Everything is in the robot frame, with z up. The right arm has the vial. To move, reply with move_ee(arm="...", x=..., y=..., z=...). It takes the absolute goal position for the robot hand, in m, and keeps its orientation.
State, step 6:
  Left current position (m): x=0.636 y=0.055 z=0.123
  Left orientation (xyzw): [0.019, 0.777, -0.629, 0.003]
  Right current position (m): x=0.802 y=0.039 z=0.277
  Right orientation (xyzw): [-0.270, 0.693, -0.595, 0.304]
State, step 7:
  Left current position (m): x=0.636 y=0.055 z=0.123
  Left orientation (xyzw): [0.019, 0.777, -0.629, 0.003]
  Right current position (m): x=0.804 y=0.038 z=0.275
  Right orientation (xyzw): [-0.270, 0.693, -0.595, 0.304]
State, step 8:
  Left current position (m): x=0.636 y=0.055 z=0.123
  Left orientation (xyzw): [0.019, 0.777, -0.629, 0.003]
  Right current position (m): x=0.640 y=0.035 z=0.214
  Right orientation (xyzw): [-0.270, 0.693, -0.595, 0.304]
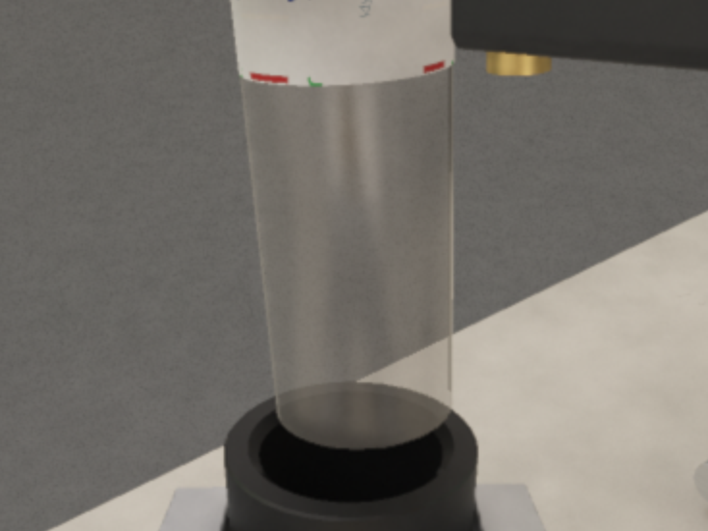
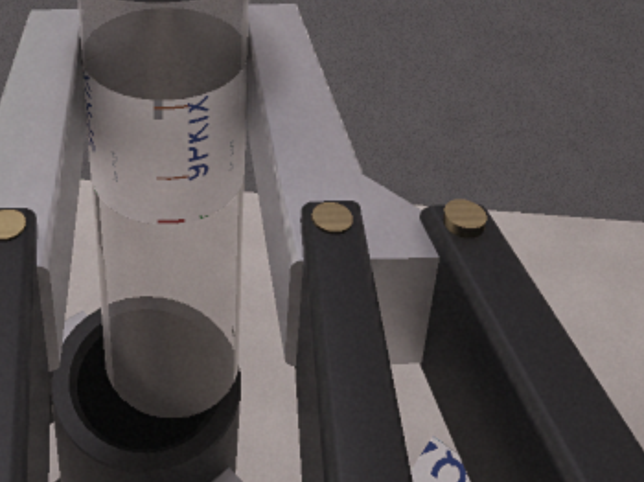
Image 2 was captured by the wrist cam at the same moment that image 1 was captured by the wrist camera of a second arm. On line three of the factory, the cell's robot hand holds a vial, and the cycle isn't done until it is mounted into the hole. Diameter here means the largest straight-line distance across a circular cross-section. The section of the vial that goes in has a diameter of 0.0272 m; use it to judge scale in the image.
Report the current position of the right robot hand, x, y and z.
x=0.640 y=0.035 z=0.214
